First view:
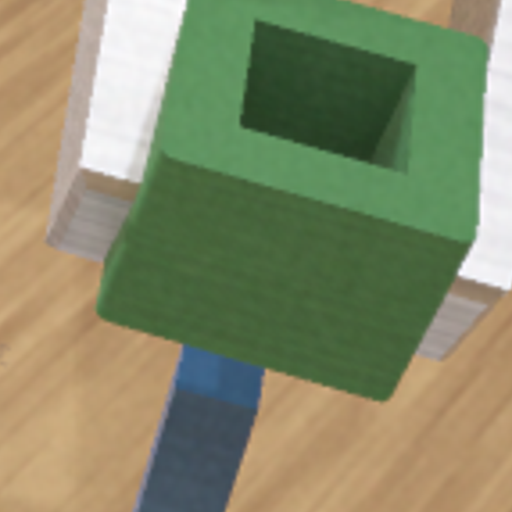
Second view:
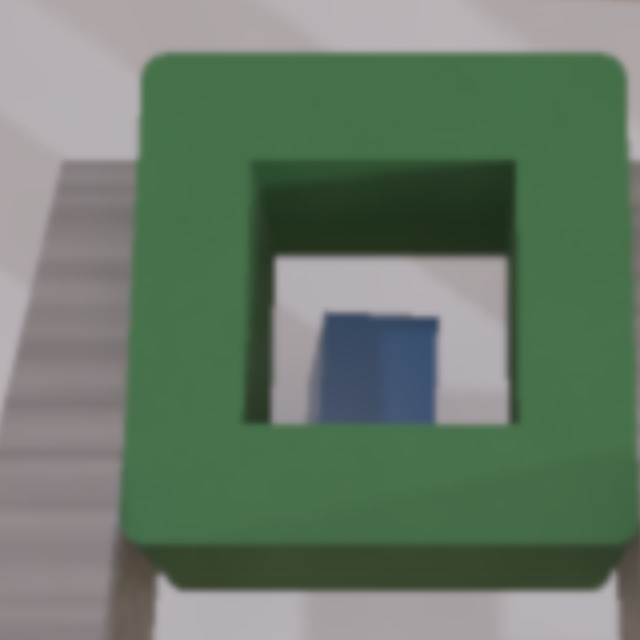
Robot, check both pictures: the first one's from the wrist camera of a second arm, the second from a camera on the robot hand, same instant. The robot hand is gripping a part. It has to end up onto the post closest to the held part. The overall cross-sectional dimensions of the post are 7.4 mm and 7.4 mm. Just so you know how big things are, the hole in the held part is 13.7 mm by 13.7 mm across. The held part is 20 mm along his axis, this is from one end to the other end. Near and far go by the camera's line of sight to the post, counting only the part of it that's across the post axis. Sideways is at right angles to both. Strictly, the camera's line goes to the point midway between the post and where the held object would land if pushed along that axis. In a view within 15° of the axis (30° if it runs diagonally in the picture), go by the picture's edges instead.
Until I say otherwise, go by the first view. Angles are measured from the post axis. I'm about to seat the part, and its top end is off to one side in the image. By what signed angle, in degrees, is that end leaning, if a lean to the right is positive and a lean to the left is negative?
5°
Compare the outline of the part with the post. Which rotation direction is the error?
Counterclockwise
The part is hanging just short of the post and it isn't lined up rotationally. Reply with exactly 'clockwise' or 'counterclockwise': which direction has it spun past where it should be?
counterclockwise
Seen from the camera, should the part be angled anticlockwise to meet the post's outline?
No
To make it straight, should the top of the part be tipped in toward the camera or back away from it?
It should be tipped 5 degrees back away from the camera.
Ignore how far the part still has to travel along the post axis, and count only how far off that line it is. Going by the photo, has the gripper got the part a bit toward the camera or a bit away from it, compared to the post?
A bit away from the camera, 1.4 mm.
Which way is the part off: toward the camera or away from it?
Away from the camera, 1.4 mm.
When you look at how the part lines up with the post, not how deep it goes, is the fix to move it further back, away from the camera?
No
